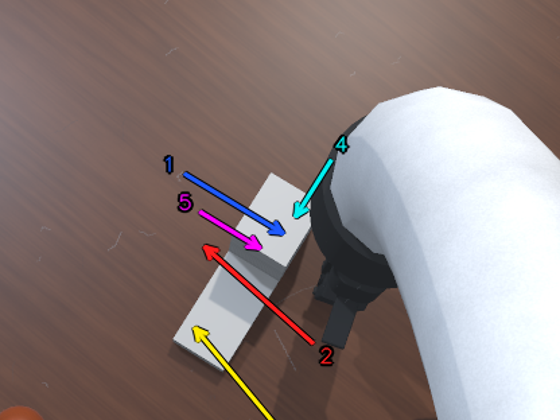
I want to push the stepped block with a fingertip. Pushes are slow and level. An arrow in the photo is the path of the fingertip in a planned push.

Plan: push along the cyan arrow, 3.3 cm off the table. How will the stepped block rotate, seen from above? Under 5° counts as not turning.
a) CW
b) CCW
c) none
c
